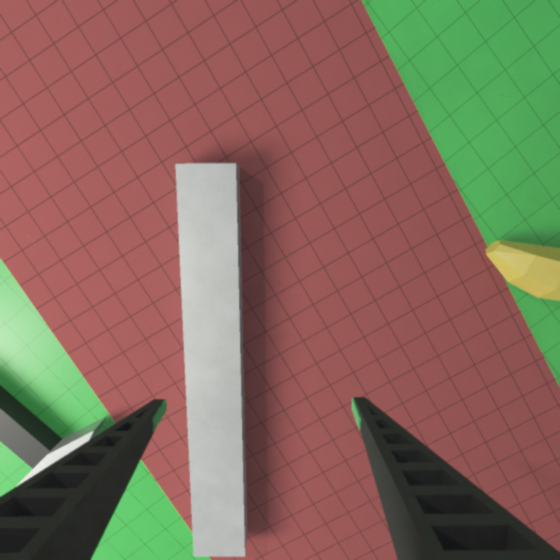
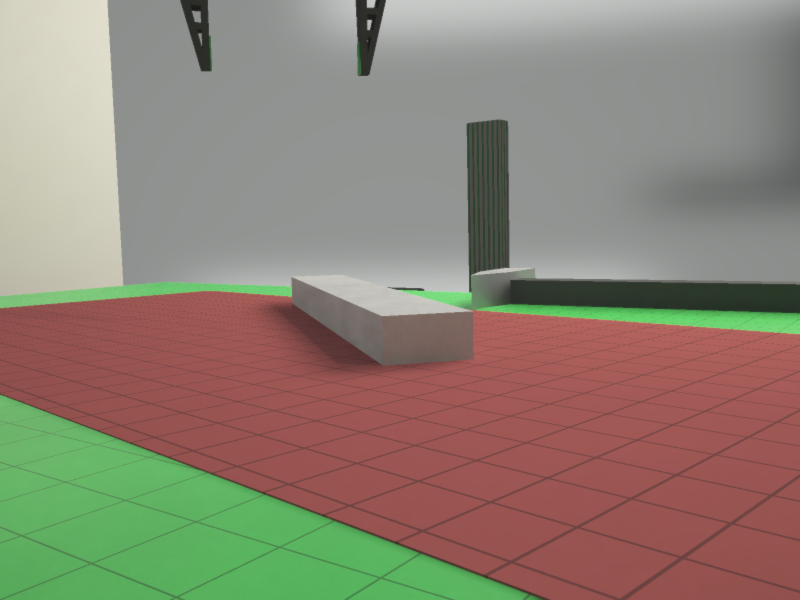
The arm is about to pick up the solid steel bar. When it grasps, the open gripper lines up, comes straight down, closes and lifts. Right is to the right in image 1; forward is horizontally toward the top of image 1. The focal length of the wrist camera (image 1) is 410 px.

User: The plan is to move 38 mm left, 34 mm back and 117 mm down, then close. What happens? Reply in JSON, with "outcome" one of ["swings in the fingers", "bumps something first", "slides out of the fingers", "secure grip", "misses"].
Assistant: {"outcome": "secure grip"}

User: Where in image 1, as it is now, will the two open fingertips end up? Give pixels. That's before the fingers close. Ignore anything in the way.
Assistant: (161, 370) and (265, 369)

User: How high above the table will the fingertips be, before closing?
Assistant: 9 mm
